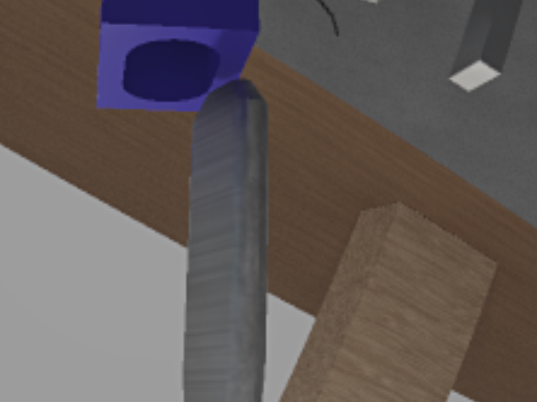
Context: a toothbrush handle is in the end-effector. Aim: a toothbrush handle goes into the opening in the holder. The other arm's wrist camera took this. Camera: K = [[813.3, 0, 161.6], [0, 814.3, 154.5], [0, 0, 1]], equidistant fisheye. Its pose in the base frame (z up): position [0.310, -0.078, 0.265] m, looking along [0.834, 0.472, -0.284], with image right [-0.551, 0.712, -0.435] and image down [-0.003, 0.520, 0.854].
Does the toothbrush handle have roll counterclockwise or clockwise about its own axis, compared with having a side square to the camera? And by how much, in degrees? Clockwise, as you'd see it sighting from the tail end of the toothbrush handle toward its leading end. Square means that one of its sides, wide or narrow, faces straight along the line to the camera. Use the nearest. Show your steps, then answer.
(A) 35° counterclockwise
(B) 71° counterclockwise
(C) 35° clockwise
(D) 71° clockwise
Across its leading end, its midline runs from (220, 86) to (239, 92)
Square to the camera, that would run from (218, 89) to (241, 89)
So it's rolled about 35° clockwise
So: C

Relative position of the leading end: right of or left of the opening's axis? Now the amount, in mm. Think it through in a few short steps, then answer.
Leading end at (229, 89), opening at (169, 73)
Gap along the axis ≈ 2.3 mm
Pushed straight in, it lands at (229, 74)
Its miss has a component of 59.7 px right
Scale that way ≈ 7.05 px/mm
Offset = 59.7 / 7.05 = 8.5 mm
So: right, 8.5 mm

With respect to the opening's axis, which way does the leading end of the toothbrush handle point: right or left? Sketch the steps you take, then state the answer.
Leading end at (229, 89)
30 mm back along its center line: (224, 302)
If it were straight, that would be at (233, 302)
The difference has a component of 9.0 px left
At about 7.64 px/mm, that's 9.0 / 7.64 = 1.2 mm
Its tail end leans asin(1.2 / 30) = 2° that way, so its leading end points right
So: right

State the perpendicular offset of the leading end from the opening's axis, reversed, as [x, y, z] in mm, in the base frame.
[4.5, -6.2, 3.6]

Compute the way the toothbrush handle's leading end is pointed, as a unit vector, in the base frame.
[0.24, -0.31, -0.92]

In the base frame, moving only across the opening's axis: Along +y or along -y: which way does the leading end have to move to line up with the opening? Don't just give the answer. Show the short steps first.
Move right ≈ -8.5 mm, along [-0.59, 0.68, -0.43]
Move farther from the camera ≈ -0.7 mm, along [0.76, 0.64, -0.02]
y: -8.5 × 0.68 + -0.7 × 0.64 = -6.2 mm
So: -y

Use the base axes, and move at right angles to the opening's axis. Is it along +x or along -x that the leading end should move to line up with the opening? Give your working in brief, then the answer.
Move right ≈ -8.5 mm, along [-0.59, 0.68, -0.43]
Move farther from the camera ≈ -0.7 mm, along [0.76, 0.64, -0.02]
x: -8.5 × -0.59 + -0.7 × 0.76 = 4.5 mm
So: +x

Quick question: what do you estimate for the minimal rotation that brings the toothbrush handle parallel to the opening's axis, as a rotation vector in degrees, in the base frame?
[-2, -1, 0]

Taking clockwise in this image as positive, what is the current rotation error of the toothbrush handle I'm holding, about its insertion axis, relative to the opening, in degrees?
+26°

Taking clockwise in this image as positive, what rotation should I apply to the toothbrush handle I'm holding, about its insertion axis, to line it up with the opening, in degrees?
-26°

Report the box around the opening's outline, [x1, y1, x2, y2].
[122, 39, 220, 101]

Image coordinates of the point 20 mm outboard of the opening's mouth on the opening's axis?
(169, 210)

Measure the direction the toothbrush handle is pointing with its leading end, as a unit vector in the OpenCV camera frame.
[0.05, -0.95, 0.32]

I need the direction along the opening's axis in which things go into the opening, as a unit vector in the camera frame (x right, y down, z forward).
[0.01, -0.95, 0.31]

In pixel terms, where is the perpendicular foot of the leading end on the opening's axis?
(169, 88)
